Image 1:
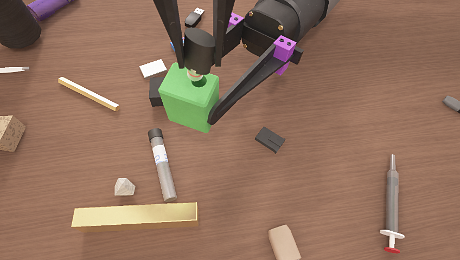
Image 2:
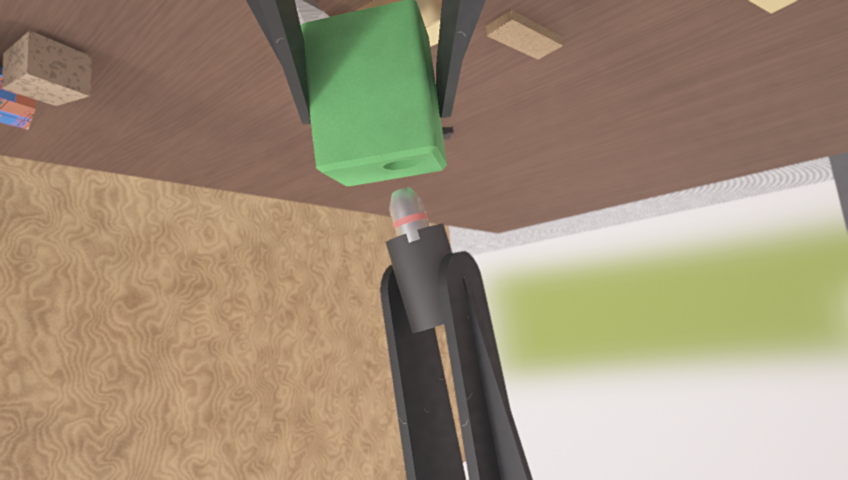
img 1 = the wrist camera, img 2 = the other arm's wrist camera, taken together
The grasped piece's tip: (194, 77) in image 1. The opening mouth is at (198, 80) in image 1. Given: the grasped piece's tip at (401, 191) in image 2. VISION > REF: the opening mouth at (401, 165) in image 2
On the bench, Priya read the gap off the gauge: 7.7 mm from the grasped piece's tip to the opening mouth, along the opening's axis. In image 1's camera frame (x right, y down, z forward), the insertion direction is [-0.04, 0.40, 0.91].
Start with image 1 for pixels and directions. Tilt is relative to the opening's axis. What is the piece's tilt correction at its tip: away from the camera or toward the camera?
The tip needs 4° toward the camera.
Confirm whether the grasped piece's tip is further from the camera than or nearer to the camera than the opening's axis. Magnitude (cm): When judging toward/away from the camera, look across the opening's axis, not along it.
0.20 cm nearer
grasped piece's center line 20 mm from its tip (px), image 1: (197, 61)
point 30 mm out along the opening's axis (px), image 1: (196, 54)
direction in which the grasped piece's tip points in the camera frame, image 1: [-0.20, 0.35, 0.92]
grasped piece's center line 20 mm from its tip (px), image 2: (419, 250)
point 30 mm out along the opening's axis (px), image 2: (413, 259)
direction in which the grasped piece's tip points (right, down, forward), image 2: [-0.29, -0.95, 0.12]
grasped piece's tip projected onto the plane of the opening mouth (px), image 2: (398, 167)
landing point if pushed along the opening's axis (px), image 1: (195, 83)
